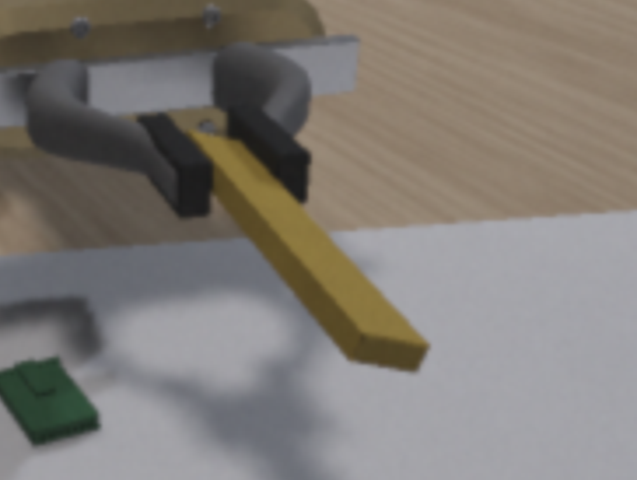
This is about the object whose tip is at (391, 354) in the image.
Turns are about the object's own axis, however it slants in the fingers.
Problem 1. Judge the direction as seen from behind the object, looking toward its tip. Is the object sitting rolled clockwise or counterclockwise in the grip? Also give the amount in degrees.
19° counterclockwise
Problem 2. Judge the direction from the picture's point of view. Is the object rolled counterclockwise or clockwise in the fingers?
clockwise
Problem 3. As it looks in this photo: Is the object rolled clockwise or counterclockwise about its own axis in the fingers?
clockwise
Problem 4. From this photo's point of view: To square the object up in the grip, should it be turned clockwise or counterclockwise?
counterclockwise
